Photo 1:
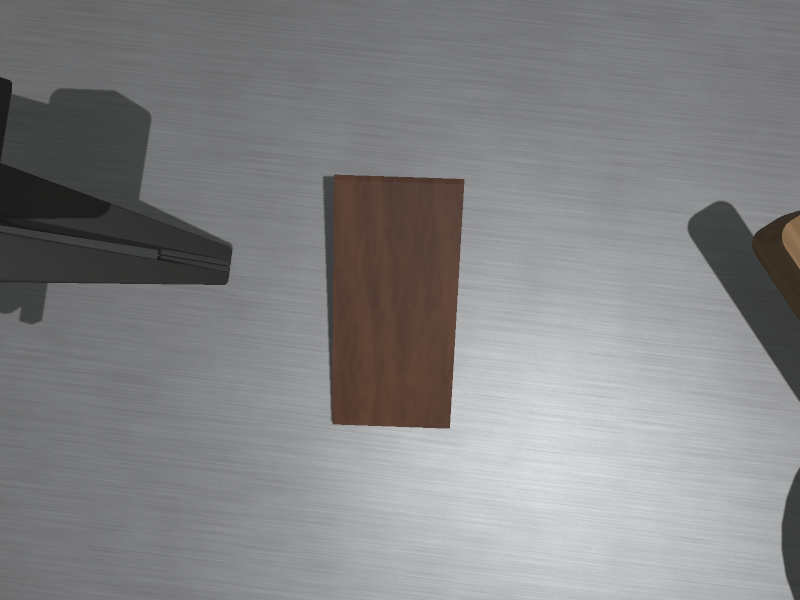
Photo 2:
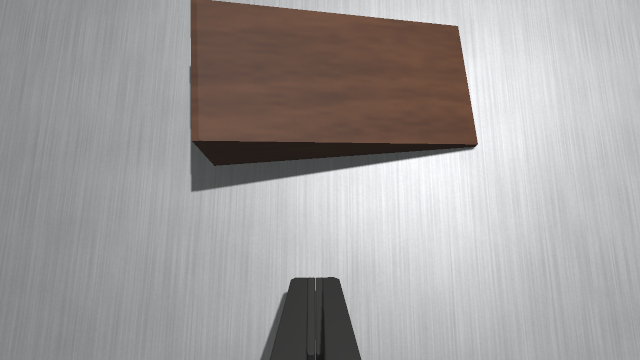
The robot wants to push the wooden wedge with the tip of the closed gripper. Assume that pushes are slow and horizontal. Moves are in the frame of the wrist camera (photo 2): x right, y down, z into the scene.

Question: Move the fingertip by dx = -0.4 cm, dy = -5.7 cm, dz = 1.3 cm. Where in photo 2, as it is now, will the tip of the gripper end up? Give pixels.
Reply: (304, 104)

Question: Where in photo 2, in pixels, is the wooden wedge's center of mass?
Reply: (305, 86)

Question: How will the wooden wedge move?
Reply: It slides along with almost no turn.

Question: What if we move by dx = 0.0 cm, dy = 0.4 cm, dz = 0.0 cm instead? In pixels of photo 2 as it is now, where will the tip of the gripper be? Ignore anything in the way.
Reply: (315, 294)
